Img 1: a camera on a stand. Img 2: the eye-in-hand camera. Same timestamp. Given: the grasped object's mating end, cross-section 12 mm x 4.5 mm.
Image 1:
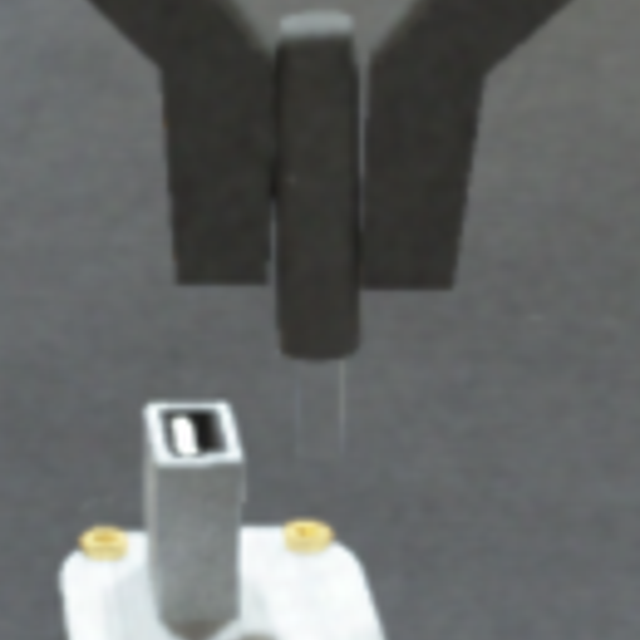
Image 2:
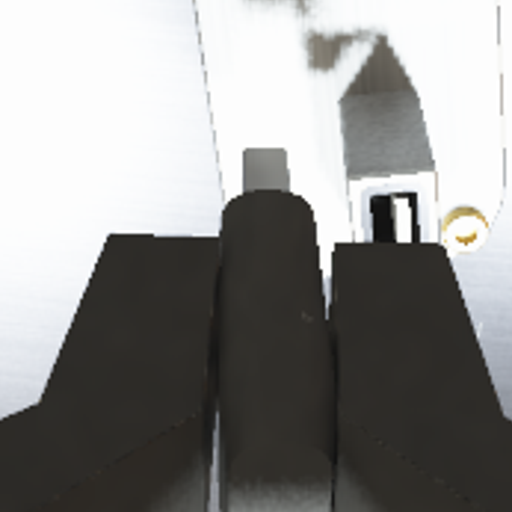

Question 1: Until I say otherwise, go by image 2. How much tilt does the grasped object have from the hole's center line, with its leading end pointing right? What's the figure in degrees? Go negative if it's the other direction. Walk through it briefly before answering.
Leading end at [263, 199]
30 mm back along its center line: [272, 380]
If it were straight, that would be at [260, 382]
The difference has a component of 12.3 px right
At about 12.32 px/mm, that's 12.3 / 12.32 = 1.0 mm
Its rear end leans asin(1.0 / 30) = 2° that way, so its leading end points left
Final answer: -2

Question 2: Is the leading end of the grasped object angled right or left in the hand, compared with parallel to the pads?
Left

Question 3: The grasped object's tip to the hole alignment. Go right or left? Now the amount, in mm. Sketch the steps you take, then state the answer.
Leading end at [263, 199], hole at [397, 243]
Gap along the axis ≈ 2.1 mm
Pushed straight in, it lands at [263, 189]
Its miss has a component of 129.1 px left
Scale that way ≈ 9.61 px/mm
Offset = 129.1 / 9.61 = 13.4 mm
Final answer: 13.4 mm right

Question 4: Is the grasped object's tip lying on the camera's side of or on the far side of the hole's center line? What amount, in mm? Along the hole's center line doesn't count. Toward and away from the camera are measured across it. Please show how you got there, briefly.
Image 2: leading end at [263, 199], hole at [397, 243]
Image 1: leading end at [320, 437], hole at [193, 431]
Let g be the gap along the axis, d the offset away from image 2's camera, and s the offset to the right in image 2
s ≈ -13.4 mm
In image 2 it looks -6.4 mm out along the axis: 0.53 g + 0.84 d + 0.08 s = -6.4
In image 1 it looks -0.7 mm out along the axis: 0.92 g + 0.39 d - 0.02 s = -0.7
Solving: g = 2.2 mm, d = -7.8 mm
Final answer: 7.8 mm to the camera's side

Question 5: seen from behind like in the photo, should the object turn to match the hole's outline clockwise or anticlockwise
anticlockwise
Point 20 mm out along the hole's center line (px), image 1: [193, 262]
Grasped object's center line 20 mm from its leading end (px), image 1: [318, 264]
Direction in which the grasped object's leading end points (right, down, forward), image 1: [0.08, 0.90, 0.43]
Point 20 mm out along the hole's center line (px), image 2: [414, 356]
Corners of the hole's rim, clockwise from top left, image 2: [368, 194], [417, 189], [424, 289], [378, 294]
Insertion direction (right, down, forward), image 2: [-0.03, -0.43, 0.90]
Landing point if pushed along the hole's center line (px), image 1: [320, 455]
